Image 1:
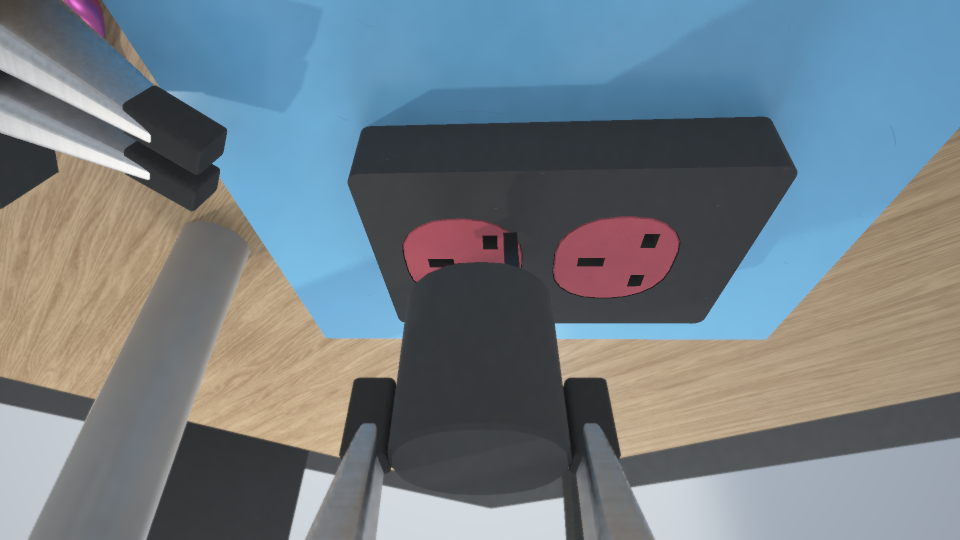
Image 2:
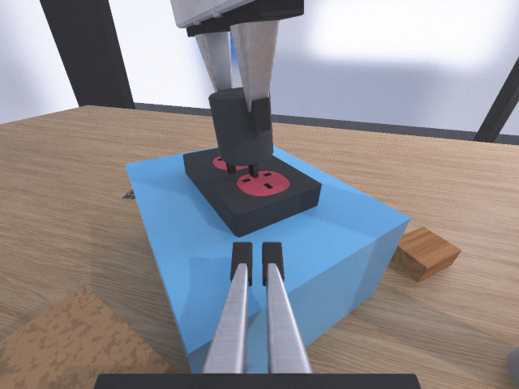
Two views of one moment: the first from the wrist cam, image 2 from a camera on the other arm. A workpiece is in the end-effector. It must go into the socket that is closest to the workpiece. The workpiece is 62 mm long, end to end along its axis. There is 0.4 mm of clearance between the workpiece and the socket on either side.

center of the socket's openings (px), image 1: (463, 263)
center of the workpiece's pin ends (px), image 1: (480, 265)
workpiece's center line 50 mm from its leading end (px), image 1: (480, 416)
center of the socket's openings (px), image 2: (263, 182)
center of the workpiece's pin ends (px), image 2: (249, 172)
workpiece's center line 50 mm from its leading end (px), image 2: (241, 110)
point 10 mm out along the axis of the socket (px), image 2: (263, 171)
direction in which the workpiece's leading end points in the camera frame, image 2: [0.09, 0.83, 0.55]
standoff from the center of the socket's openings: 8 mm
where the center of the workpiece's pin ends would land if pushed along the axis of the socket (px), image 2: (249, 181)
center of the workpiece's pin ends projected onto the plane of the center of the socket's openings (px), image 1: (480, 244)

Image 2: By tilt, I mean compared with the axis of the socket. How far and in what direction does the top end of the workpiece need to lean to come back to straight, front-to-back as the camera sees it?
2° away from the camera

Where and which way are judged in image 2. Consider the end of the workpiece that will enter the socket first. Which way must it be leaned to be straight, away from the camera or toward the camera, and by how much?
Toward the camera, 2°

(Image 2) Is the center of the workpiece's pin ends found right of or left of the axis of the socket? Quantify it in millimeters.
left, 12 mm

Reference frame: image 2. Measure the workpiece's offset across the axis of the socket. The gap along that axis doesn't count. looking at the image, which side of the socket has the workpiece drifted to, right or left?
left

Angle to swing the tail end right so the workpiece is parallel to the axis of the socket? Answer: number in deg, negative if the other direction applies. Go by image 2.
7

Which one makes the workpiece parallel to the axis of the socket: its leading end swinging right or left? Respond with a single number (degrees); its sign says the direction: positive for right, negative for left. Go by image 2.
-7

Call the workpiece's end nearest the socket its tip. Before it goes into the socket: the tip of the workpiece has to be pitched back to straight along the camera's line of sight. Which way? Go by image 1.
Toward the lens

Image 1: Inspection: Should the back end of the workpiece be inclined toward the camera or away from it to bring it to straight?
The back end should be inclined 7° away from the camera.
